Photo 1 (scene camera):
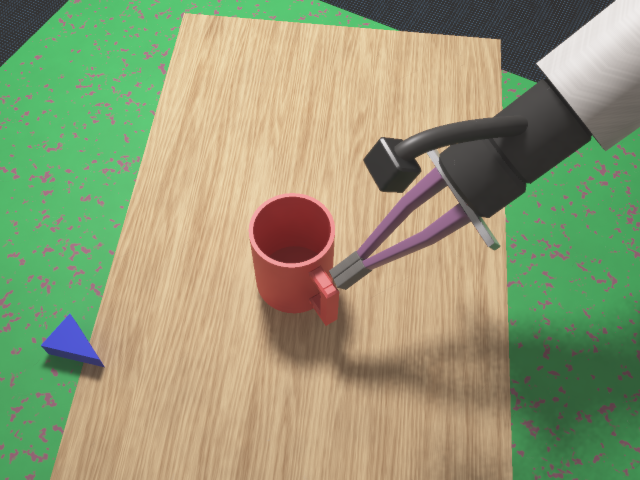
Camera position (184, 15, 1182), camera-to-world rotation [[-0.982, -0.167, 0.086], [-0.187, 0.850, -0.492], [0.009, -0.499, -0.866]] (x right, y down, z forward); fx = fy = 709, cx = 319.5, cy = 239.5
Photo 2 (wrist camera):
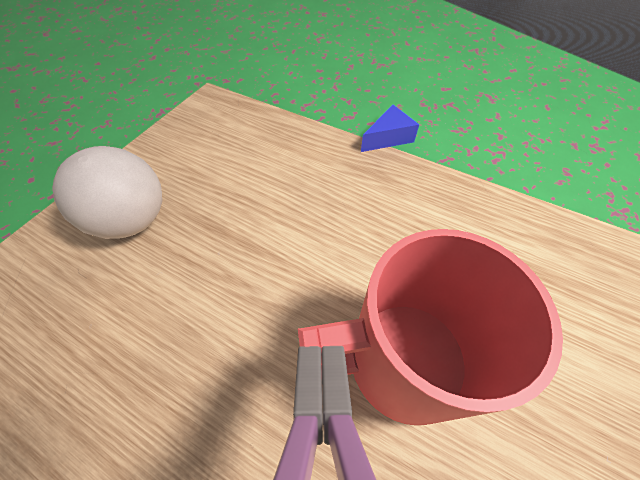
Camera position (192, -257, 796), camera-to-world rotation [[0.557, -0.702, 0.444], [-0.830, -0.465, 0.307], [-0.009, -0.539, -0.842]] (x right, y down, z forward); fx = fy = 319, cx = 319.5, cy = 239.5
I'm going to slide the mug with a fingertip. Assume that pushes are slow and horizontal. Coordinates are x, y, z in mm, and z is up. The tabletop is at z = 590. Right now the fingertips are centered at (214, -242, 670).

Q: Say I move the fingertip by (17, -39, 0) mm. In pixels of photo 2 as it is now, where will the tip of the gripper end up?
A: (435, 381)

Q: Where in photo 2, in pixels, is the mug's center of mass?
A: (413, 343)

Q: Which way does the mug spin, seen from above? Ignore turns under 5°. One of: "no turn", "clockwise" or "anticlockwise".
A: anticlockwise

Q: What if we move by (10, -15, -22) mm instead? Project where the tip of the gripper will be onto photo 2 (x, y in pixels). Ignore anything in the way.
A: (363, 372)
